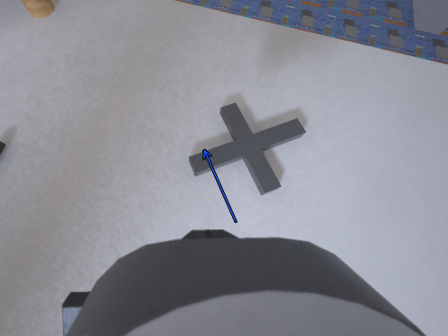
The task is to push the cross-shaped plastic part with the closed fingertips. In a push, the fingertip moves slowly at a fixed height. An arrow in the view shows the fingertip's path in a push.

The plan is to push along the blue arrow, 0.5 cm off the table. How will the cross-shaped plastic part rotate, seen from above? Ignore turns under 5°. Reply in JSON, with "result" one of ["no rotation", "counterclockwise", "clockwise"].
{"result": "clockwise"}
